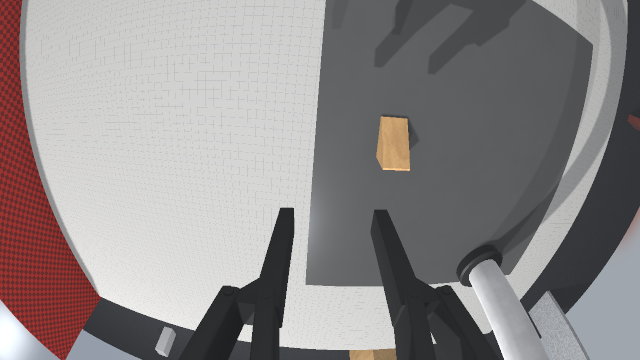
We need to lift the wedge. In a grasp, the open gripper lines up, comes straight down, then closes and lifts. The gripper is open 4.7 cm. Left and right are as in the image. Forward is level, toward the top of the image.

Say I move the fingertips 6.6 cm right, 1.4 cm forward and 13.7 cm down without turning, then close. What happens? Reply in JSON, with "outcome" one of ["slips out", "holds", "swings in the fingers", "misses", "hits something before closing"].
{"outcome": "holds"}
